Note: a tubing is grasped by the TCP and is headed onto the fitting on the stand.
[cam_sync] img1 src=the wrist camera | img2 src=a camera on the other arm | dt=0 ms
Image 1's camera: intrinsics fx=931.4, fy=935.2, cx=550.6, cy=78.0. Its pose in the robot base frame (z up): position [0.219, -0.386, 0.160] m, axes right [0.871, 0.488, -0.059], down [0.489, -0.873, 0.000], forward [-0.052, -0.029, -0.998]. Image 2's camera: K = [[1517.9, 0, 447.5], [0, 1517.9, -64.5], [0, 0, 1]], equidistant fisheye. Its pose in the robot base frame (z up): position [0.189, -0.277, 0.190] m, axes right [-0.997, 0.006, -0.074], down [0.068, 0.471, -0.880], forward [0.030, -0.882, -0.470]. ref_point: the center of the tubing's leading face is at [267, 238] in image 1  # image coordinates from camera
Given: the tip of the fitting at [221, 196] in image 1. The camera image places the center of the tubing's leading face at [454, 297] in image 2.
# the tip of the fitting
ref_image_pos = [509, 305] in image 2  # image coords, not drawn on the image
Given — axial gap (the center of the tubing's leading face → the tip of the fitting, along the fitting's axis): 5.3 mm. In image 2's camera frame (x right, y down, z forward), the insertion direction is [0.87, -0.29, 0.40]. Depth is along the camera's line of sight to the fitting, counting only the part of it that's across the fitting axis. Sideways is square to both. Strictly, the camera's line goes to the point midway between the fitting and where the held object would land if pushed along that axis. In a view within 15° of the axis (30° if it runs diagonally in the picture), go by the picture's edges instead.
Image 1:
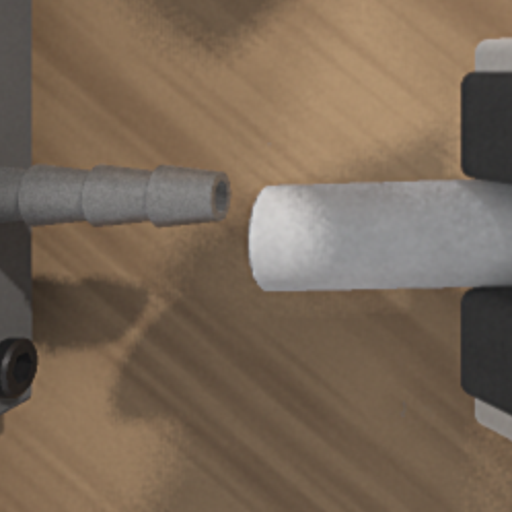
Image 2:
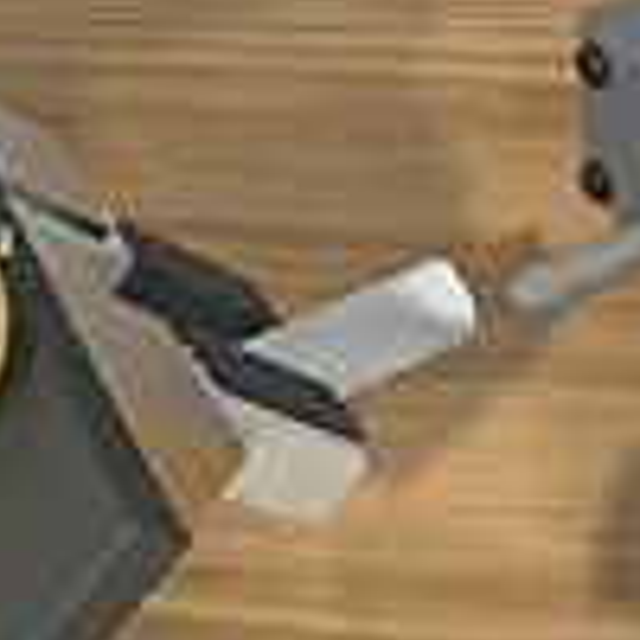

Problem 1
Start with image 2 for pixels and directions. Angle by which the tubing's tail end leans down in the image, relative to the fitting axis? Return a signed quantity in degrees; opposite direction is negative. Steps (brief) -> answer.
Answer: Leading end at [454, 297]
20 mm back along its center line: [311, 362]
If it were straight, that would be at [309, 359]
The difference has a component of 4.3 px down in the image
At about 8.34 px/mm, that's 4.3 / 8.34 = 0.5 mm
Its tail end leans asin(0.5 / 20) = 1° that way, so its leading end points up in the image
=> 1

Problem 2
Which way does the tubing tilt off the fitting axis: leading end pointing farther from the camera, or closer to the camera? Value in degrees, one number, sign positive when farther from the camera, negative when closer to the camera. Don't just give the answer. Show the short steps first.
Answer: If it were straight, the tubing would be seen about 71° from end-on
It's seen about 69° from end-on
Its tail end leans 71 - 69 = 2° closer to the camera, so its leading end points farther from the camera
=> 2

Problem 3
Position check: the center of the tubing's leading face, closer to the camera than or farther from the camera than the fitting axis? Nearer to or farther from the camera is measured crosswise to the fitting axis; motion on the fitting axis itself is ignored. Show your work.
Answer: Image 2: leading end at [454, 297], fitting at [509, 305]
Image 1: leading end at [267, 238], fitting at [221, 196]
Let g be the gap along the axis, d the offset away from image 2's camera, and s the offset downward in image 2
s ≈ -3.6 mm
In image 2 it looks 5.8 mm out along the axis: 0.93 g + 0.36 d = 5.8
In image 1 it looks 4.3 mm across the axis (down is positive): 0.61 d - 0.8 s = 4.3
Solving: g = 5.3 mm, d = 2.3 mm
=> Farther
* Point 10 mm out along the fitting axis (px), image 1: [313, 197]
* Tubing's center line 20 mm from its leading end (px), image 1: [456, 233]
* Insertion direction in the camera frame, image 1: [-1.00, 0.00, 0.06]
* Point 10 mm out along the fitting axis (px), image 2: [438, 336]
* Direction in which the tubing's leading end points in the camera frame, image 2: [0.85, -0.30, 0.43]
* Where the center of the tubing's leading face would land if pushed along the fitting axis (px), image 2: [491, 281]
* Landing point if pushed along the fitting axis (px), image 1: [217, 237]
